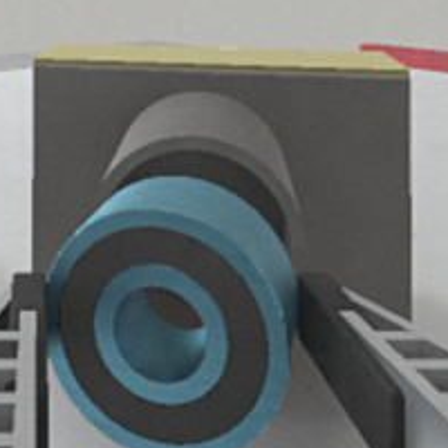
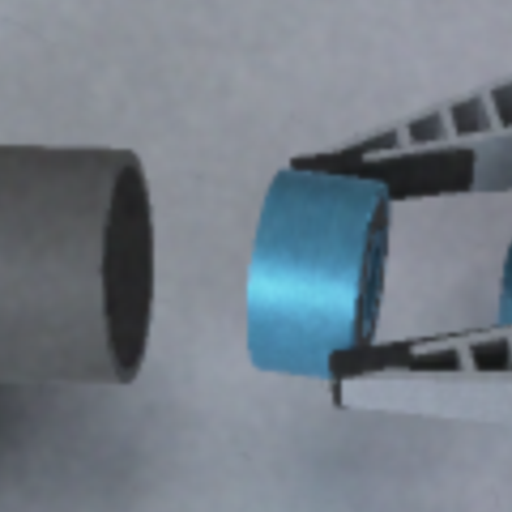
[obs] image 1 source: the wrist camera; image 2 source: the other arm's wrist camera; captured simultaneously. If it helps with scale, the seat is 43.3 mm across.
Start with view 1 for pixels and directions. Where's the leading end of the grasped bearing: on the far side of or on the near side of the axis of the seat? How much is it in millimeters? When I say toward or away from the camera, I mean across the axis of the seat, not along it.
2 mm to the near side
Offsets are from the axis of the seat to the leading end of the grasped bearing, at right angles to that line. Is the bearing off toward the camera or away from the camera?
toward the camera
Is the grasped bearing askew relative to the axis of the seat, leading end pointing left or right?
Right
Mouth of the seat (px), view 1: (194, 244)
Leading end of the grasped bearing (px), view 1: (183, 287)
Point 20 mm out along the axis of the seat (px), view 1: (191, 278)
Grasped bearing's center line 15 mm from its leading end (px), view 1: (166, 319)
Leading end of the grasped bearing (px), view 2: (272, 269)
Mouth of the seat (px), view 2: (130, 267)
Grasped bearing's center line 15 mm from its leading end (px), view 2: (342, 279)
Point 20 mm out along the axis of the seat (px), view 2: (225, 270)
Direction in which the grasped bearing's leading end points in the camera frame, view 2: [-0.99, -0.14, 0.04]
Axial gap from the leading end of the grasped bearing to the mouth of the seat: 30 mm
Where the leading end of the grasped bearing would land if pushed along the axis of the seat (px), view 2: (127, 265)
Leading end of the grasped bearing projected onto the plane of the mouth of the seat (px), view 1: (188, 234)
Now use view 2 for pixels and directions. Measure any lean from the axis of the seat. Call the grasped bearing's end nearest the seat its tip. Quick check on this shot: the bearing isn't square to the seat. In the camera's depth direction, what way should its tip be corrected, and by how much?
Toward the camera, 5.7°
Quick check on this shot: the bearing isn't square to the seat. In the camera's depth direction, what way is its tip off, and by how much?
Away from the camera, 5.7°
